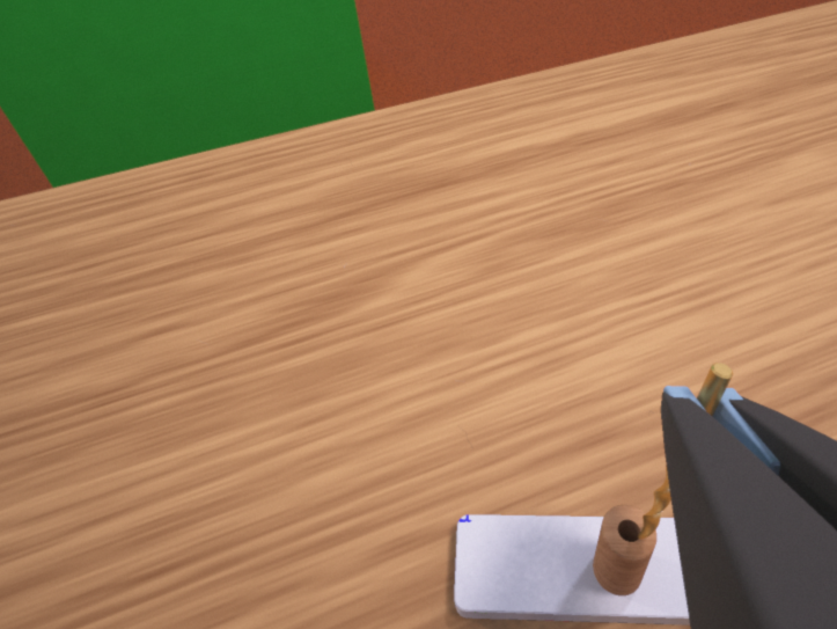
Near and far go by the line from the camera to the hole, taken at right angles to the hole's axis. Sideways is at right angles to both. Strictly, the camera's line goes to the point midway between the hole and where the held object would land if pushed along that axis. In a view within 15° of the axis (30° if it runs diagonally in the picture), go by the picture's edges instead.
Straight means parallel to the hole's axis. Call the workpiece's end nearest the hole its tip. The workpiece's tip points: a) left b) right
a
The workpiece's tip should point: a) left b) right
b
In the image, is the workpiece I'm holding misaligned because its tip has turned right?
No
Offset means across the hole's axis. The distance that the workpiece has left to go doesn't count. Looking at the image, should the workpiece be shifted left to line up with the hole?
Yes
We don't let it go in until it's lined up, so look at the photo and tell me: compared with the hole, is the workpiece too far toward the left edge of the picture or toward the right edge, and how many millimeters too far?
Toward the right edge, 3.8 mm
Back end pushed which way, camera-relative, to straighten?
Toward the camera.
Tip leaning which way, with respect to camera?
Toward the camera.
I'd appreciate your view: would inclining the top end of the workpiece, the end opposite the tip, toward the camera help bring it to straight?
Yes
